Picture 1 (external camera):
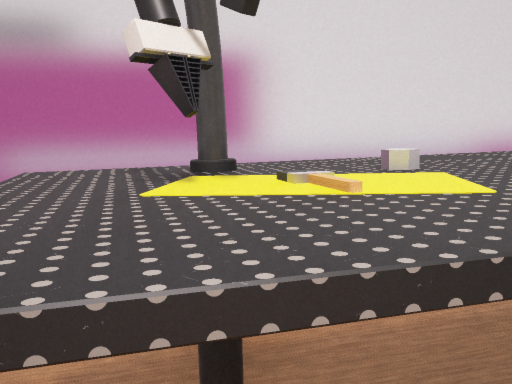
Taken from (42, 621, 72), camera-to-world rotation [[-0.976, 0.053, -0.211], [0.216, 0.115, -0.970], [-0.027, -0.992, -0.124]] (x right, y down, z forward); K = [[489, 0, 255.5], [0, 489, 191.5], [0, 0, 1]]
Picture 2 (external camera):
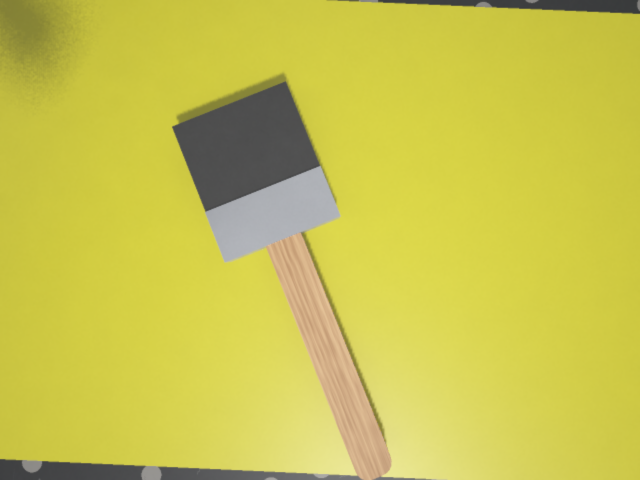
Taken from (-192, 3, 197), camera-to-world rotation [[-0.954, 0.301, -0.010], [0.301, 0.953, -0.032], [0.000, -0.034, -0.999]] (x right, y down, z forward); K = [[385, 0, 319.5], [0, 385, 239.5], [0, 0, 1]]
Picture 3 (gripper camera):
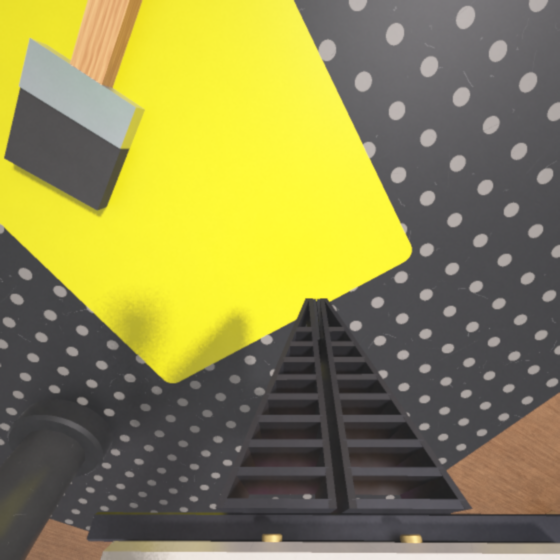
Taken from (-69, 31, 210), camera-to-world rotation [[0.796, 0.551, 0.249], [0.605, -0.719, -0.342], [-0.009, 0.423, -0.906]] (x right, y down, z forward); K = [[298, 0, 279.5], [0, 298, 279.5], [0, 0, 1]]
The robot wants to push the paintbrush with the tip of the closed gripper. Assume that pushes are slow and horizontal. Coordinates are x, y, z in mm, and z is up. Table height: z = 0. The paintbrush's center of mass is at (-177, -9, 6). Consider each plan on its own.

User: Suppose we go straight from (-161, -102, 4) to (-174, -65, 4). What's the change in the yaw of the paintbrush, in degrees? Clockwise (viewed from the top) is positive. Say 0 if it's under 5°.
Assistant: 0

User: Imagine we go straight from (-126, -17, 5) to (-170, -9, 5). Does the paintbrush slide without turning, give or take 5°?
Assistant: Yes

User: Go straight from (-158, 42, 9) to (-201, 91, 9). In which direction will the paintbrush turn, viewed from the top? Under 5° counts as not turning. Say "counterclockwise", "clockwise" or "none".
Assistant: counterclockwise
